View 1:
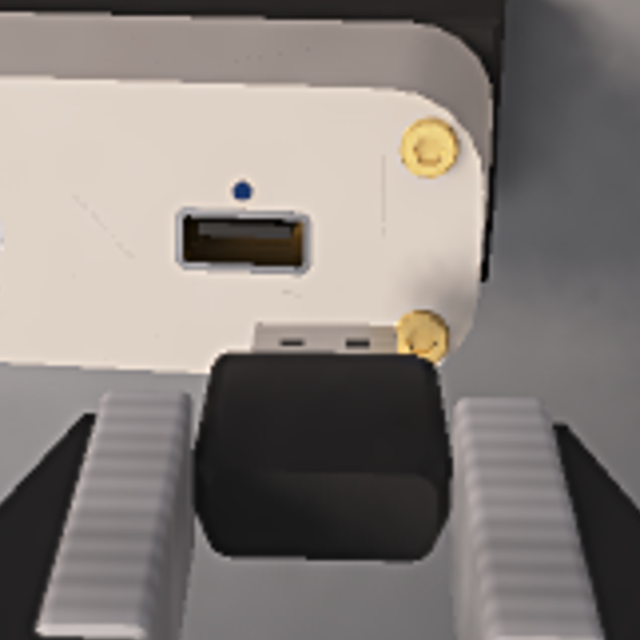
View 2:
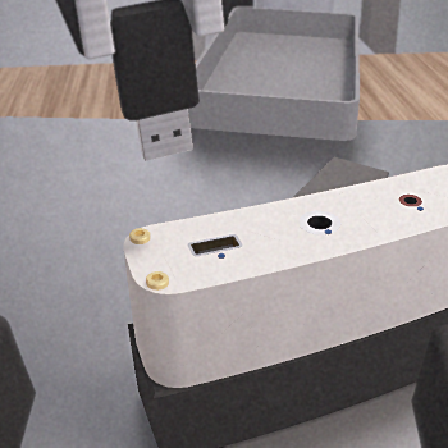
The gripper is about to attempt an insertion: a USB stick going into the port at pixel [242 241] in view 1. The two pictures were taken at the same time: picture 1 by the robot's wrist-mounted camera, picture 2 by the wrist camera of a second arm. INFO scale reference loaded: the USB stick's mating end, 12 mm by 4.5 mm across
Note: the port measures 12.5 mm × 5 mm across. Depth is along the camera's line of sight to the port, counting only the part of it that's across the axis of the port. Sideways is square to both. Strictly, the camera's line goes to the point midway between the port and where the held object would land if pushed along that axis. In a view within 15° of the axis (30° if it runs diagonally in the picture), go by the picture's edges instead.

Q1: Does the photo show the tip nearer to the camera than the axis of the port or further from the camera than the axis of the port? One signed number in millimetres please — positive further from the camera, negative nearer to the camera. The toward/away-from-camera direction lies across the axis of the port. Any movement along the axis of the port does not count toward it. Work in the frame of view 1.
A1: -4.7
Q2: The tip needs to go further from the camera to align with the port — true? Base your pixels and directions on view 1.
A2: yes
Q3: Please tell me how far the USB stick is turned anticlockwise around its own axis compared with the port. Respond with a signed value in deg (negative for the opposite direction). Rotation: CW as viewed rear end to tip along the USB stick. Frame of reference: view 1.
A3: 0
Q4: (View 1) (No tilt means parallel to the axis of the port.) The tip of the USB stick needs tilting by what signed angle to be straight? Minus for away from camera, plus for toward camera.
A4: +5°
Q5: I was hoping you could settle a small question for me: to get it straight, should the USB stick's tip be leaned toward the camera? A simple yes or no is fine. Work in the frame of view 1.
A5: Yes
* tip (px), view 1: [324, 348]
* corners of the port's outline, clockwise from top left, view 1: [182, 215], [304, 220], [303, 267], [183, 262]
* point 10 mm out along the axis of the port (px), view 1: [227, 271]
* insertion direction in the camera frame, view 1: [0.16, -0.39, 0.91]
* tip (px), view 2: [167, 151]
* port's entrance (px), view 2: [215, 245]
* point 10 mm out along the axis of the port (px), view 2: [214, 214]
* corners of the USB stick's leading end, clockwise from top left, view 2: [140, 152], [188, 141], [193, 150], [145, 162]
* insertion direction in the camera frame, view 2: [-0.04, 0.93, 0.37]
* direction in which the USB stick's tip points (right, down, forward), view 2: [0.03, 0.89, 0.45]
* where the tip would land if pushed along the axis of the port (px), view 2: [173, 254]
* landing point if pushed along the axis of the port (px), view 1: [358, 241]
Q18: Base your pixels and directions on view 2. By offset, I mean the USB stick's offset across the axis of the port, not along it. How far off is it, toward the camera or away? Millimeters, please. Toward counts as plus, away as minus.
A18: +3.6 mm
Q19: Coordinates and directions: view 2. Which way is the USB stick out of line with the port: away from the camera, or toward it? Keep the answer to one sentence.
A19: It is out of line toward the camera.
